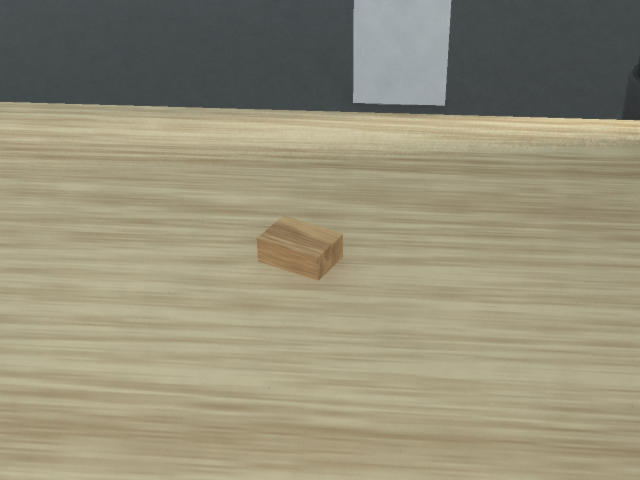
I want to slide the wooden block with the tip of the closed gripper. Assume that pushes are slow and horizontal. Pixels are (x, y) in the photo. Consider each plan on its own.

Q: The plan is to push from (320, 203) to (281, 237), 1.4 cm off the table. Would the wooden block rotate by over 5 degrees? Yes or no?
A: Yes

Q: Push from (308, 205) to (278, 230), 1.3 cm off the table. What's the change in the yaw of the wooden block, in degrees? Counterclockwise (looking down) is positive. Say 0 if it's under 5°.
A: 32

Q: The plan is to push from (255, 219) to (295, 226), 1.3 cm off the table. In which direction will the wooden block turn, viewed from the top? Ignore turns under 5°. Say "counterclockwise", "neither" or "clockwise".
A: clockwise

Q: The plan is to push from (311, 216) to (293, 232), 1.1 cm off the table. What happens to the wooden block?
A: It slides, and turns counterclockwise by about 15° (seen from above).
